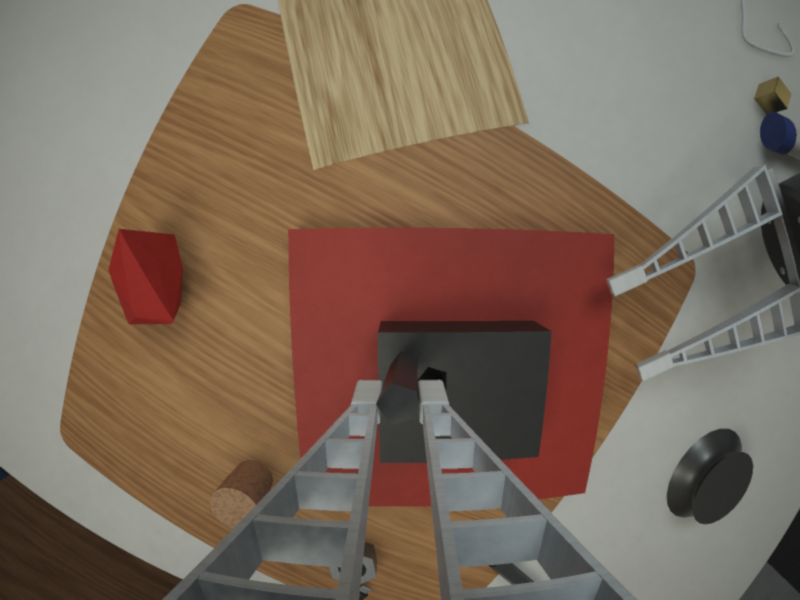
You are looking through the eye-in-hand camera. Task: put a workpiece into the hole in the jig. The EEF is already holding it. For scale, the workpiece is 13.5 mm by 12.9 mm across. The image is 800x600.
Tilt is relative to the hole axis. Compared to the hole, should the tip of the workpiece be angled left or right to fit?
Left.

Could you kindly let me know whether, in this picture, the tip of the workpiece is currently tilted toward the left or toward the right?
The tip is tilted toward the right.

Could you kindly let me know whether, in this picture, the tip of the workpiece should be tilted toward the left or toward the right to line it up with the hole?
The tip should be tilted toward the left.

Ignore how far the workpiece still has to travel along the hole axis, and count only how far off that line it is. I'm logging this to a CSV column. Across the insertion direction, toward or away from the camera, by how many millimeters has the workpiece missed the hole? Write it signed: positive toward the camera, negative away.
11.9

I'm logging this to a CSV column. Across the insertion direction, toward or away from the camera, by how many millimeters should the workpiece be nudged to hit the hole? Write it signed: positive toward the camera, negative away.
-11.9

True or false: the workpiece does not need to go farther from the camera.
False

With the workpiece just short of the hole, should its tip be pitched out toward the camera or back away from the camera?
Out toward the camera

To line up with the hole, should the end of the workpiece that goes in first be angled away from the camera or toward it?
toward

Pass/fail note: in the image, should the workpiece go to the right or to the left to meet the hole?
To the right
